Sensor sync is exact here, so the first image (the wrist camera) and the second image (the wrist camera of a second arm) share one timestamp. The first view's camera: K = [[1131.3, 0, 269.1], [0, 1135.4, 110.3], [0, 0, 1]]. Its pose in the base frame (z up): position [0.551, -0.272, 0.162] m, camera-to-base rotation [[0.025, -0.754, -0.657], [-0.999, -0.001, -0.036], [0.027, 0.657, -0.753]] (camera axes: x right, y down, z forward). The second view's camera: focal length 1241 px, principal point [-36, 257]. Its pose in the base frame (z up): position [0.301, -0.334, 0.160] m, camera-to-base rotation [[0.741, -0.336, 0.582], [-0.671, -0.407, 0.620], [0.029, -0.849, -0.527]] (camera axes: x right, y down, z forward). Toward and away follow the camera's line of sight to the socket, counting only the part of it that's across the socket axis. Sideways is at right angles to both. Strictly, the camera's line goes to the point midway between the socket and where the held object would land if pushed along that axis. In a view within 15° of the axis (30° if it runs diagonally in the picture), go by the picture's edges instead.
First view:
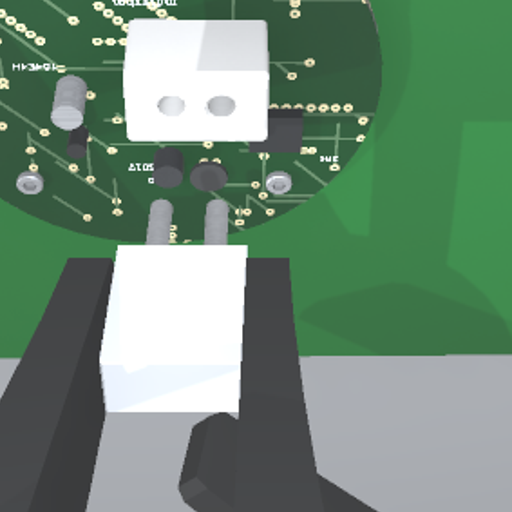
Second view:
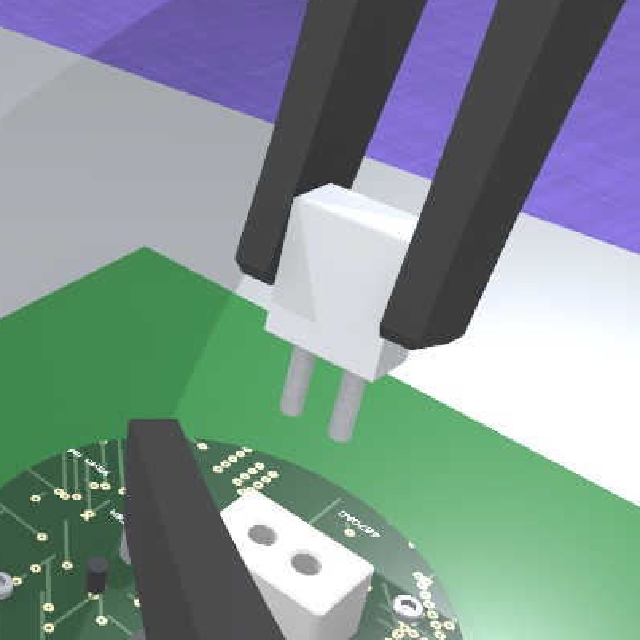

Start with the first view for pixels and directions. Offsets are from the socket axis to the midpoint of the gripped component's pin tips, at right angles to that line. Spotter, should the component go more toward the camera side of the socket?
No

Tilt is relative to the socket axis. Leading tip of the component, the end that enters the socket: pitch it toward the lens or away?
Toward the lens

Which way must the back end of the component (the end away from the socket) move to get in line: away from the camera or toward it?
Away from the camera

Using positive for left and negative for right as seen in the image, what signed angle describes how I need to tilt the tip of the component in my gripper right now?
2°

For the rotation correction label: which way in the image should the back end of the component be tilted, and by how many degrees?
Right, 2°
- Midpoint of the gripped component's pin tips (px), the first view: [189, 207]
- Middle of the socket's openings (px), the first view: [196, 108]
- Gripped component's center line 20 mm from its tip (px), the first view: [180, 308]
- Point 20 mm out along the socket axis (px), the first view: [193, 198]
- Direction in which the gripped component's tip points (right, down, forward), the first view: [0.00, -0.58, 0.82]
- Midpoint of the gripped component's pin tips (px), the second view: [314, 422]
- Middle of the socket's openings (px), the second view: [284, 547]
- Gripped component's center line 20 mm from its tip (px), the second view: [345, 300]
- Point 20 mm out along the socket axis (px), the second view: [307, 446]
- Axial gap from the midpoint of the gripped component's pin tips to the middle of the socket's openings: 23 mm
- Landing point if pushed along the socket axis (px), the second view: [287, 541]
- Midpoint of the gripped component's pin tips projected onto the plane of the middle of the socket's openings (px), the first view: [193, 101]

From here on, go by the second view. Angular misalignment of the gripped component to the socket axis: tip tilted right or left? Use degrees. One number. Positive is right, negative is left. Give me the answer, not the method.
-1
